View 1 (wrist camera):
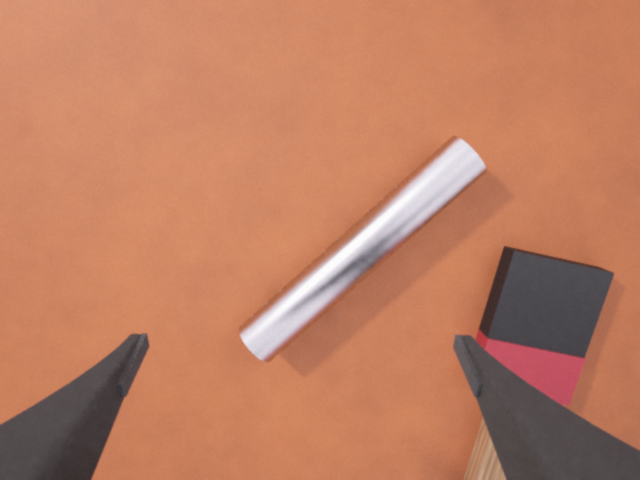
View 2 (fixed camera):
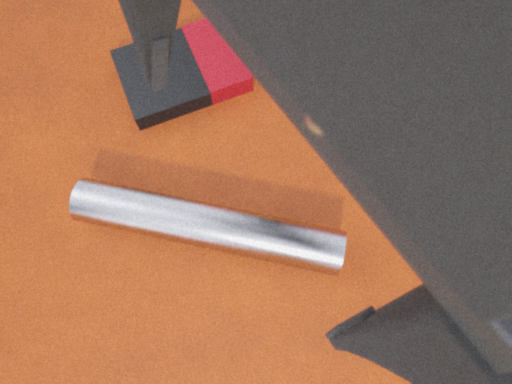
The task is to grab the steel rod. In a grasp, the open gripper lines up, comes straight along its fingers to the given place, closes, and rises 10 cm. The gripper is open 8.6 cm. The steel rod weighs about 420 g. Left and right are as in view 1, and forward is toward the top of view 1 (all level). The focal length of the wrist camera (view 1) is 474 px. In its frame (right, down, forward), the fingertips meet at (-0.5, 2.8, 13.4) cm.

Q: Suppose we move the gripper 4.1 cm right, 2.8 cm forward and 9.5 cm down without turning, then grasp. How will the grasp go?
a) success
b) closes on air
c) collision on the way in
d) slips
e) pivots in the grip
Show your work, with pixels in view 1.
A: Open fingertips: (299, 201) and (481, 203)
Their height above the table: 0.8 cm
Way in: clear.
The fingers overlap it by 1.6 cm from their tips.
Width at the pads: 3.6 cm
Once gripped, the pads press on it about 30° from head-on.
Weight: about 420 g
Center of mass: (358, 252)
That's more twist than the pads can resist.
Answer: e
